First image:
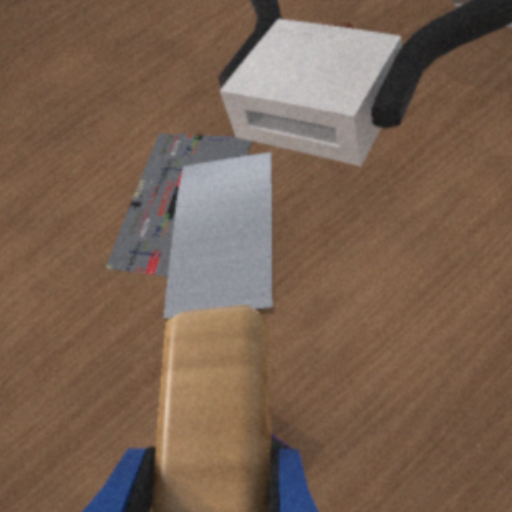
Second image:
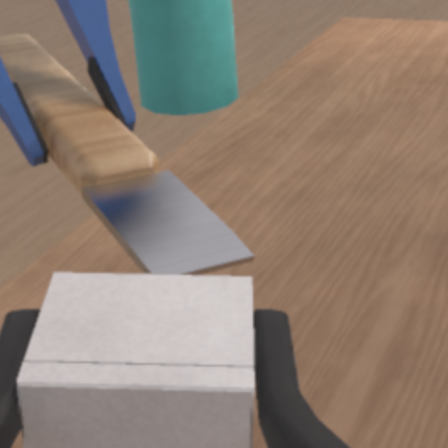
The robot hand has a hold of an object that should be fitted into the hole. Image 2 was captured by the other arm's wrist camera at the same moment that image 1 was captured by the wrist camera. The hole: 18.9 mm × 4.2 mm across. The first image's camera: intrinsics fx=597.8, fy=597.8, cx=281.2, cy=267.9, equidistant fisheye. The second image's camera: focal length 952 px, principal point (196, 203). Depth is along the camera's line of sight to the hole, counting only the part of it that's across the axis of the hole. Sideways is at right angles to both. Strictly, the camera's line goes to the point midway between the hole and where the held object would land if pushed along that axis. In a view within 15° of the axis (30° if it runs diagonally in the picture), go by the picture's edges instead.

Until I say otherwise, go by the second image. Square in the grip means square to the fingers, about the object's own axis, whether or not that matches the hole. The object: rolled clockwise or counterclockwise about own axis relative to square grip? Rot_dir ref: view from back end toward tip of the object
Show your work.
Across its tip, its midline runs from (157, 282) to (254, 258)
Square in the fingers, that would run from (158, 290) to (253, 250)
So it's rolled about 10° counterclockwise
Answer: Counterclockwise
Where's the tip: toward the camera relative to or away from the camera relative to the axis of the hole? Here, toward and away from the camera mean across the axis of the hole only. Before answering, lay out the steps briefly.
The second image: tip at (206, 270), hole at (153, 313)
The first image: tip at (226, 161), hole at (289, 127)
Let g be the gap along the axis, d the offset away from the second image's camera, and s the offset to the right in the second image
s ≈ 7.0 mm
In the second image it looks 7.5 mm out along the axis: 0.55 g - 0.83 d + 0.04 s = 7.5
In the first image it looks 11.2 mm out along the axis: 0.8 g + 0.47 d + 0.37 s = 11.2
Solving: g = 11.4 mm, d = -1.1 mm
Answer: Toward
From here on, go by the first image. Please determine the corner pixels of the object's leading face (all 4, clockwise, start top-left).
(183, 166), (270, 152), (271, 156), (185, 169)
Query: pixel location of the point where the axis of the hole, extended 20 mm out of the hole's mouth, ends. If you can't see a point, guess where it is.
(237, 207)
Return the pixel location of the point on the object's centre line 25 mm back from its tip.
(220, 275)
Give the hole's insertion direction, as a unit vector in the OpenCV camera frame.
[0.45, -0.79, 0.42]
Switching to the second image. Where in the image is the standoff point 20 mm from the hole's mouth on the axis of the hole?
(163, 244)
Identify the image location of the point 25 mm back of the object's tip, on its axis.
(142, 201)
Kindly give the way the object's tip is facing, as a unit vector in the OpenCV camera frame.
[0.44, 0.42, -0.80]
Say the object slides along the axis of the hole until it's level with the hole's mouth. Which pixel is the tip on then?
(204, 311)
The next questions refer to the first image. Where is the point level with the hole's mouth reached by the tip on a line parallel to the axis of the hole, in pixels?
(256, 119)
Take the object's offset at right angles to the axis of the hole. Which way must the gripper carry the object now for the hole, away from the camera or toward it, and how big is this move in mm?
Toward the camera, 3.7 mm.
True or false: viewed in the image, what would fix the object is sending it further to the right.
True
